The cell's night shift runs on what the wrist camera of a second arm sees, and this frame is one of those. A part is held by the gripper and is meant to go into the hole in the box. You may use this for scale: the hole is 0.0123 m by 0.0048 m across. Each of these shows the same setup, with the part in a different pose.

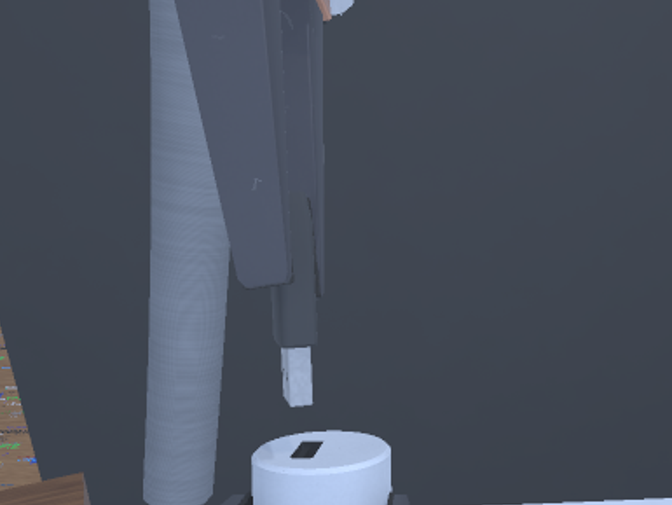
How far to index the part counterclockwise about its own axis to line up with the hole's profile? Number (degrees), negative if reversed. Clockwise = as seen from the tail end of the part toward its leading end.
-21
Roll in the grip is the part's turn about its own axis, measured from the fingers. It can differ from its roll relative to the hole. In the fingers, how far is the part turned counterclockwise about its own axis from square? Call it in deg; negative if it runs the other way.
24
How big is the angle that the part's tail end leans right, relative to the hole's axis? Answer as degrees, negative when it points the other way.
-1
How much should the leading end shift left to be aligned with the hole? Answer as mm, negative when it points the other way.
-1.7
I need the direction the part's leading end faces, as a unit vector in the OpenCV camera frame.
[0.03, 1.00, 0.08]

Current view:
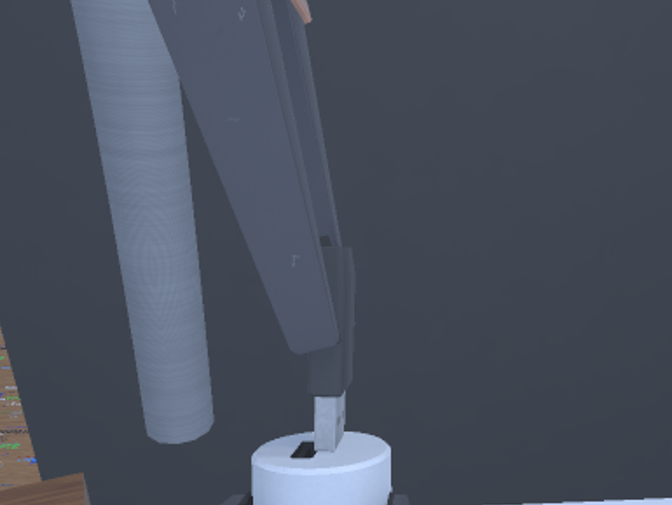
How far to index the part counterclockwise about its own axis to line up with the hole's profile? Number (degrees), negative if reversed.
0
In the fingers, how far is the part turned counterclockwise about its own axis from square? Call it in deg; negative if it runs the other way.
0
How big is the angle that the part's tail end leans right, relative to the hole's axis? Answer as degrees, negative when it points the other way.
2
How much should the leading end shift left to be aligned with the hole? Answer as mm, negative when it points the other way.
4.7
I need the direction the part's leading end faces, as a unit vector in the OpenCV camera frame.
[-0.05, 0.99, 0.11]

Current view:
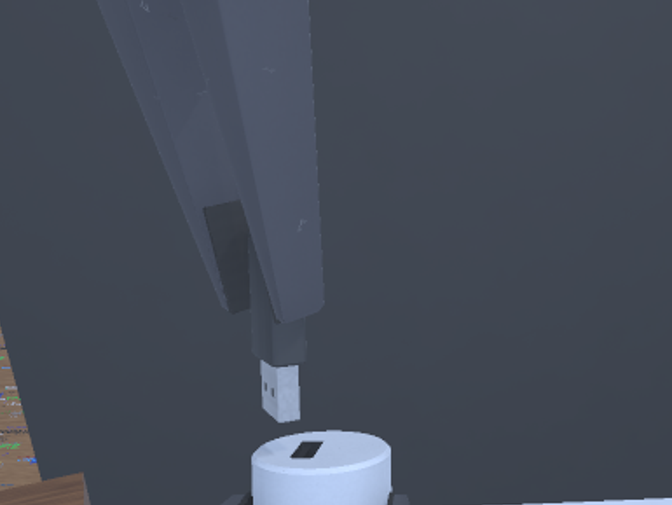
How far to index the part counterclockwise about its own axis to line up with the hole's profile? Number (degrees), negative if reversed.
-31
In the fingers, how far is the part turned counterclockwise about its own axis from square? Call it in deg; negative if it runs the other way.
-13
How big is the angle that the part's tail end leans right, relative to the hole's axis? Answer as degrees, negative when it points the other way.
-1
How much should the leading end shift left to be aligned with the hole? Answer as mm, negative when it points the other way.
-5.3
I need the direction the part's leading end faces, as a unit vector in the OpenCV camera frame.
[0.00, 0.99, 0.15]

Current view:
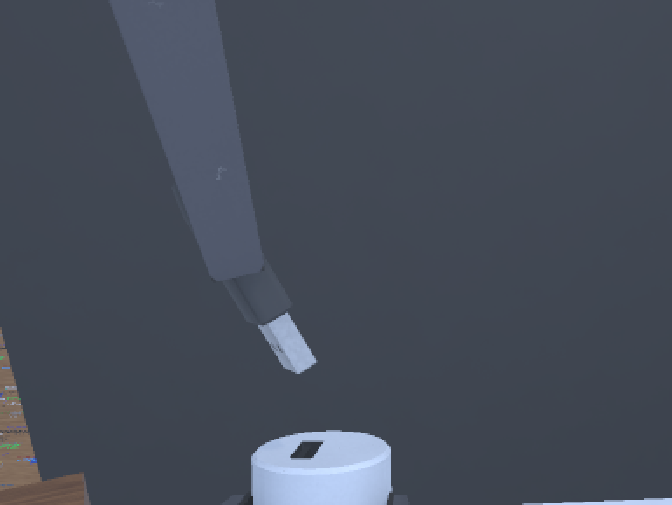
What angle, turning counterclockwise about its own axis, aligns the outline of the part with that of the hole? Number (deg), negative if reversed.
-28
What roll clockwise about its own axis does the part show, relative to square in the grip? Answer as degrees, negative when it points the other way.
-10
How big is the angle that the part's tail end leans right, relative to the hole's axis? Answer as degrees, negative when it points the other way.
-28
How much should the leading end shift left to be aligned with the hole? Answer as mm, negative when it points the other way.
-1.1
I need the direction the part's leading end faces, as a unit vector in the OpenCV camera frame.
[0.44, 0.86, 0.26]

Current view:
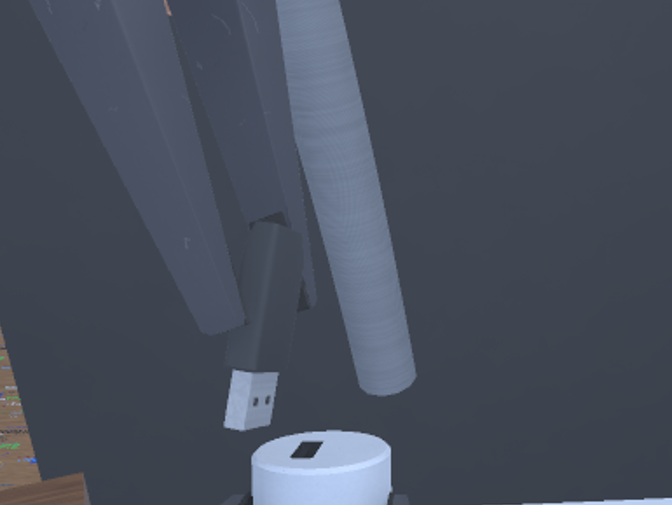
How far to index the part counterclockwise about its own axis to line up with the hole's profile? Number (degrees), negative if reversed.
12
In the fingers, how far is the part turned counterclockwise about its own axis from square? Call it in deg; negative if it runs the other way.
11
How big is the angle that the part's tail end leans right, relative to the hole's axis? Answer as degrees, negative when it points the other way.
10
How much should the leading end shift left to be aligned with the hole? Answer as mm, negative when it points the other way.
-12.1
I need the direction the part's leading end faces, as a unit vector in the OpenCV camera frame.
[-0.15, 0.99, -0.03]

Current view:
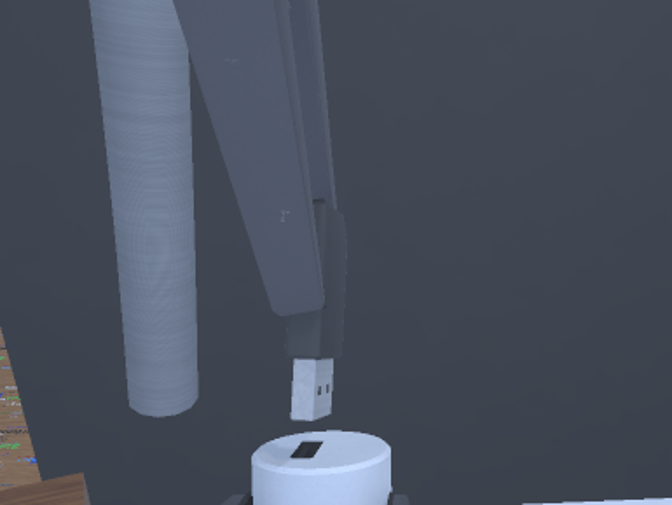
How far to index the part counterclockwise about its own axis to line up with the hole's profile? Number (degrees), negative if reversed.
7
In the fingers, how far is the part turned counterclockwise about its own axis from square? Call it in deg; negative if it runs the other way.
-7
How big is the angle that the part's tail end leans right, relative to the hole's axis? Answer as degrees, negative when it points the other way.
4
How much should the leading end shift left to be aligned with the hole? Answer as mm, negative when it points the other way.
1.0
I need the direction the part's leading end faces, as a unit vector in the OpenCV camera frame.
[-0.05, 1.00, -0.04]

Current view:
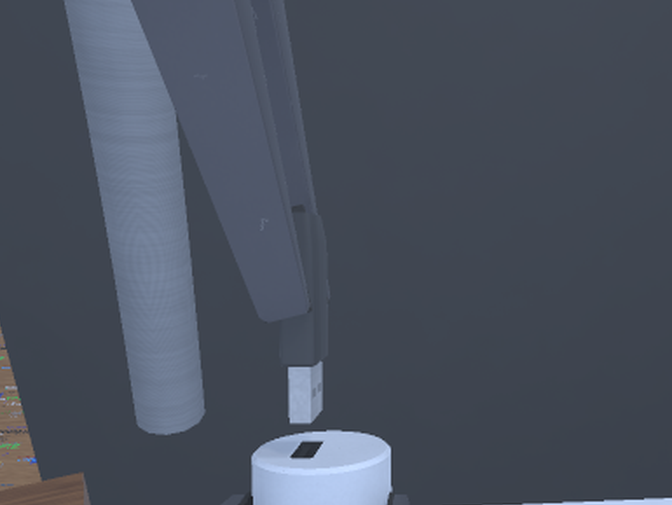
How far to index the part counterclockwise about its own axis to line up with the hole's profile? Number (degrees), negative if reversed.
0
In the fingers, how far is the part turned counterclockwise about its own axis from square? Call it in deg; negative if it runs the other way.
0
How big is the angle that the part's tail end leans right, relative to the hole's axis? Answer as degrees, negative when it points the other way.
0
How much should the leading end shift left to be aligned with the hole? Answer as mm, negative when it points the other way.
0.0
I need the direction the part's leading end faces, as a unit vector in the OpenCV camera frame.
[0.00, 1.00, 0.09]

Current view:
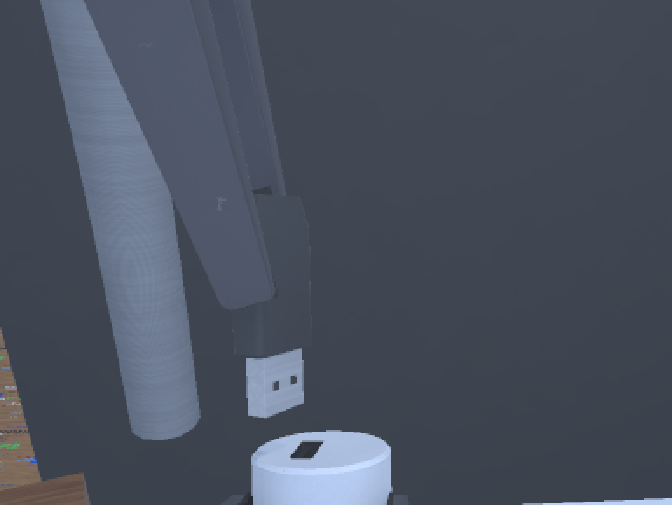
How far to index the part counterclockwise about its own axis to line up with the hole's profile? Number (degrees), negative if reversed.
24
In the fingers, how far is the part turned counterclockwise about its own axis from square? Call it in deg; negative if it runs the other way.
-24
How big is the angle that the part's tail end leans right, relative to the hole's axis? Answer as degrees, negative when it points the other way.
0
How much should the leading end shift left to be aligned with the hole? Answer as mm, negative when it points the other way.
-5.9
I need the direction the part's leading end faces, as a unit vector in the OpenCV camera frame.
[0.00, 0.99, 0.13]
